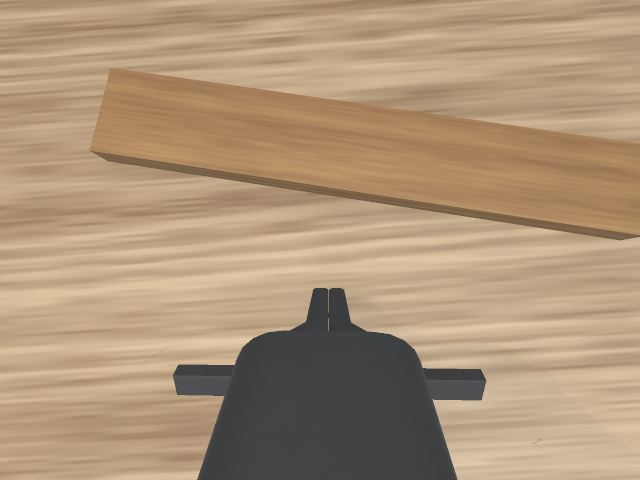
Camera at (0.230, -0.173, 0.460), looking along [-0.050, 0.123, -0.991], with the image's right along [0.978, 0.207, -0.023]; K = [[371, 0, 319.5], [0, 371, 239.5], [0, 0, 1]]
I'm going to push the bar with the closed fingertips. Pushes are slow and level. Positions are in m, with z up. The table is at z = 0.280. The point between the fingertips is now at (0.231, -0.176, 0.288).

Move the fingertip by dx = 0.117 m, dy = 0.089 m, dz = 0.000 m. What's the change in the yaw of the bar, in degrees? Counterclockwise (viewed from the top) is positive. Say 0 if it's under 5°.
13

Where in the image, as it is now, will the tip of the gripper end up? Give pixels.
(610, 162)

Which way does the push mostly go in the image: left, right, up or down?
right

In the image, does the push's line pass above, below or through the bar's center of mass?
Below it
